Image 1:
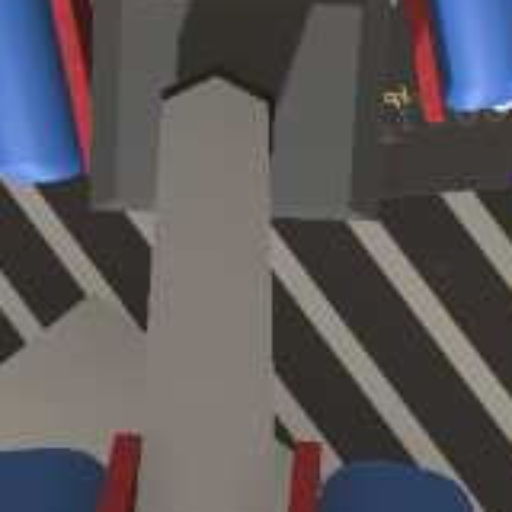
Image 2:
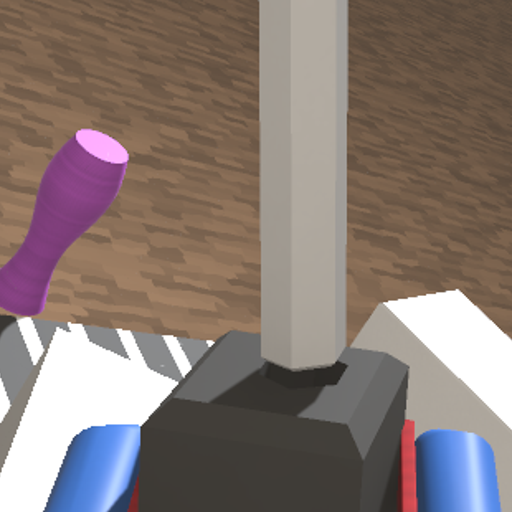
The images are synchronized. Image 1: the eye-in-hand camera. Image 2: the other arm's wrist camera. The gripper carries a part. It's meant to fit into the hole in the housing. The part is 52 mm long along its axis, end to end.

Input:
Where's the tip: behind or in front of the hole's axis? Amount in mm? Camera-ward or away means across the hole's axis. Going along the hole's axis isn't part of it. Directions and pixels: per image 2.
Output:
In front, 0.5 mm
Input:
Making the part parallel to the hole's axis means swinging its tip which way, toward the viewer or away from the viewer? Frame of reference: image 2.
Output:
Away
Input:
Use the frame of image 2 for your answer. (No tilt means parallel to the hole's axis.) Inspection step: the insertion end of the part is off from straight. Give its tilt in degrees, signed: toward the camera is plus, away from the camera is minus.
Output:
2°
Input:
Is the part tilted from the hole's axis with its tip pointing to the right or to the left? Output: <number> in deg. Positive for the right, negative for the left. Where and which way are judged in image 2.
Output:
3
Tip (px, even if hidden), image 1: (214,126)
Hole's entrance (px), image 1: (217,122)
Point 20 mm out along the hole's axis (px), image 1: (191,287)
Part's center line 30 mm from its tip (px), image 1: (207,405)
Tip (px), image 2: (304,356)
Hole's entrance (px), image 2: (303,369)
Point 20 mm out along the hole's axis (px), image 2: (316,152)
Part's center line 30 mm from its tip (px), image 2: (303,19)
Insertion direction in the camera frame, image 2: [-0.09, 0.97, 0.21]
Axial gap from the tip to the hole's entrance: 1.4 mm
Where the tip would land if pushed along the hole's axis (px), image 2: (303,371)
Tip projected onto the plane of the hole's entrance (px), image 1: (215,115)
